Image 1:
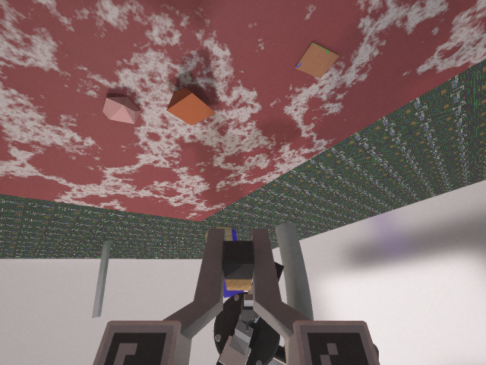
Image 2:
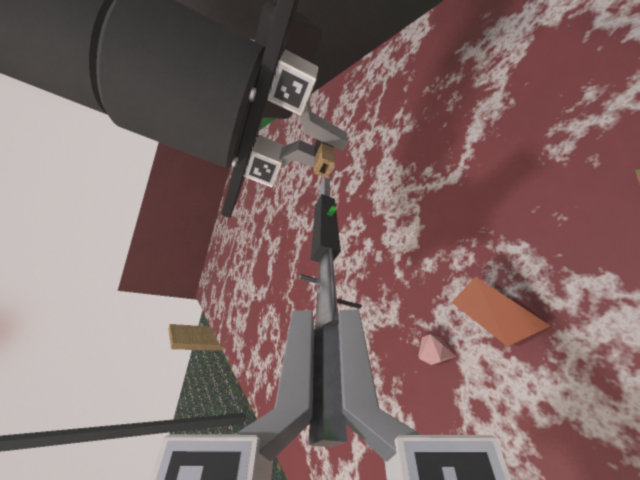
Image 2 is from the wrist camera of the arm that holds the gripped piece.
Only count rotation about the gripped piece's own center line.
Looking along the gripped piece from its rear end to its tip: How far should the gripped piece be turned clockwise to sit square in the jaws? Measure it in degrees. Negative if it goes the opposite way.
-27

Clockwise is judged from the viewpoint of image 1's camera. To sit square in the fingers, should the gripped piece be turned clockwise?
yes

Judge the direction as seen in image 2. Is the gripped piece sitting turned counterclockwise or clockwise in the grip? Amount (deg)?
clockwise, 27°

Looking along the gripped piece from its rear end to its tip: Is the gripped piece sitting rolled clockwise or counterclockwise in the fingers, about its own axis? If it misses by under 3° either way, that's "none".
clockwise
